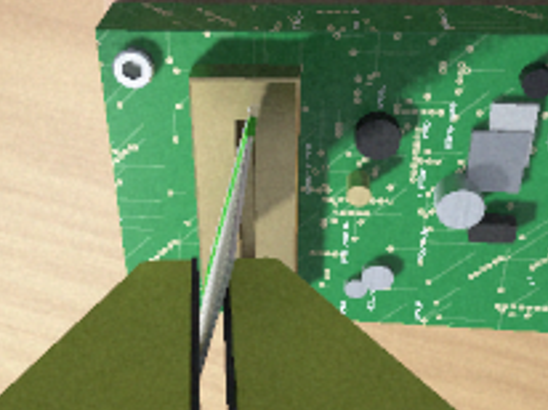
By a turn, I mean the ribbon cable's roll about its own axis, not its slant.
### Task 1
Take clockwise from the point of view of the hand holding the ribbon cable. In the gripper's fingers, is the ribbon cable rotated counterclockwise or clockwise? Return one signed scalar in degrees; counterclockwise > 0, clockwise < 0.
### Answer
-13

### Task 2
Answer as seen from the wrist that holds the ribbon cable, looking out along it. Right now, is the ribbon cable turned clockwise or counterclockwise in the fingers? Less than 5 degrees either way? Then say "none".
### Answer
Clockwise

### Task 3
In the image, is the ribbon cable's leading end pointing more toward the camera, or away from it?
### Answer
Away
